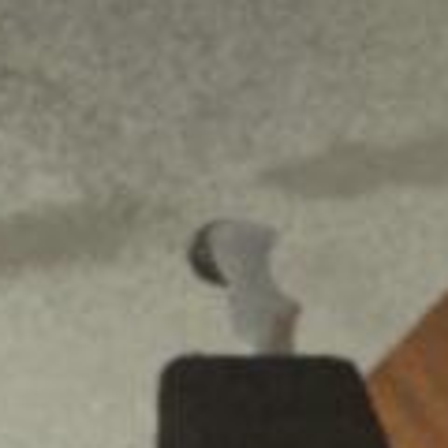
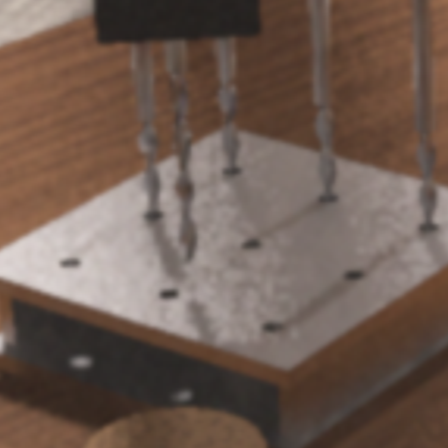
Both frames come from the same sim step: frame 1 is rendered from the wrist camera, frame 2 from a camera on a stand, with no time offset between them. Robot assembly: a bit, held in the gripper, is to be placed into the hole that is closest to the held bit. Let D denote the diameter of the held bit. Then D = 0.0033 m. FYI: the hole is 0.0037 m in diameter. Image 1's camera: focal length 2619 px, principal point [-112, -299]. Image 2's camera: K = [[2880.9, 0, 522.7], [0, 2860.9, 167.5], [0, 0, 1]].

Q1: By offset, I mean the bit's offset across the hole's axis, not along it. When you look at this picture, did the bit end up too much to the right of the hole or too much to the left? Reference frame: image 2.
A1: right
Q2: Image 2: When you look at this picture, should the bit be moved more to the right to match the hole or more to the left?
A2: left
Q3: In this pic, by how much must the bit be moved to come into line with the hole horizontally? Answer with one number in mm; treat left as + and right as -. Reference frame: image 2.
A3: +3.6 mm
